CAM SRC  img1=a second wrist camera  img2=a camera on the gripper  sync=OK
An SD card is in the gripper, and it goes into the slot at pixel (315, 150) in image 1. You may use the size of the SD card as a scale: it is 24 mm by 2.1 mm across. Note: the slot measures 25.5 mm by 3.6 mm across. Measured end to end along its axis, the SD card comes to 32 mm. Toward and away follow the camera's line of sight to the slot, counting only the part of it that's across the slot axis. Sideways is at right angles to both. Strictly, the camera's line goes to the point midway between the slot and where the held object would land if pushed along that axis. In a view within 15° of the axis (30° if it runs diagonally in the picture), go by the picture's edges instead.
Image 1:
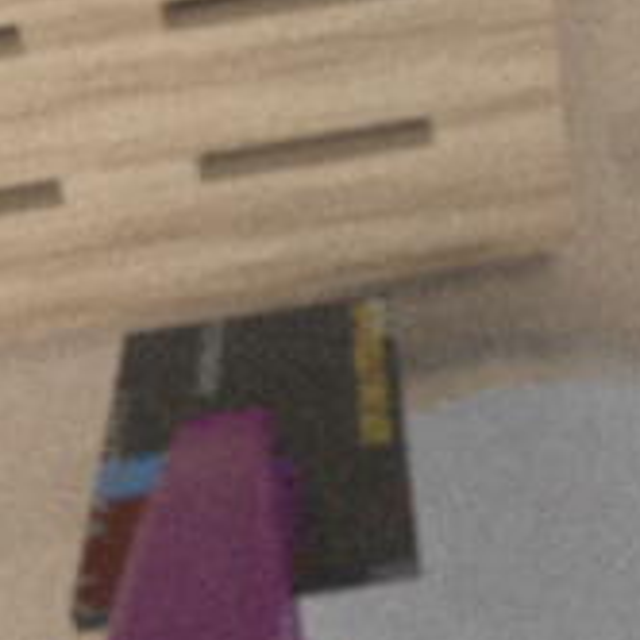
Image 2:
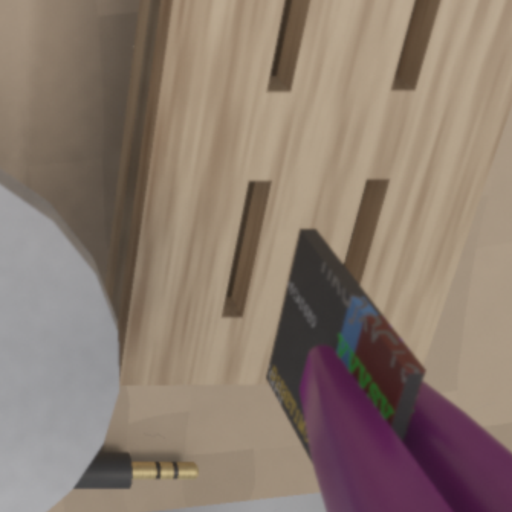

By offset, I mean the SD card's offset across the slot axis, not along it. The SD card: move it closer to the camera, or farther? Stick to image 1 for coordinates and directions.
Closer
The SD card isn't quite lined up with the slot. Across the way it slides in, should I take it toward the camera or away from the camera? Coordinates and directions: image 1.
toward
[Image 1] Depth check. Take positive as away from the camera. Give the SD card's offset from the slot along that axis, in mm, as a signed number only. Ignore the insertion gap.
+3
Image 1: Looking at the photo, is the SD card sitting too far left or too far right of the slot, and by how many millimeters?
Too far left, 6 mm
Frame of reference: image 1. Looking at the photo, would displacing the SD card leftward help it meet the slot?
No
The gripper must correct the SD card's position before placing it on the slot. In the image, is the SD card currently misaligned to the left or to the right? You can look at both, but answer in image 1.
To the left
